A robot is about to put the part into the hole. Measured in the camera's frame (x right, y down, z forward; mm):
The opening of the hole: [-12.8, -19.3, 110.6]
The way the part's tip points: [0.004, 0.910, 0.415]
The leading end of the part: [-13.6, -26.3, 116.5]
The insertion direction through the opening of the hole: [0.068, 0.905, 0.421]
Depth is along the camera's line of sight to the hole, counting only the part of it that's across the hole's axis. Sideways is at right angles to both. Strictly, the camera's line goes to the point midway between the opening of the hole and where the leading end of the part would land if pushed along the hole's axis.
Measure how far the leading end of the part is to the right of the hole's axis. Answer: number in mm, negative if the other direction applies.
+0.6

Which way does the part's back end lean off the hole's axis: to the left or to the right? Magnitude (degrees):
3.7° right

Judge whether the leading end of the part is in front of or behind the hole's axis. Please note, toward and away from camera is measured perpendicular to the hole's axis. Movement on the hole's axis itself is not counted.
Behind
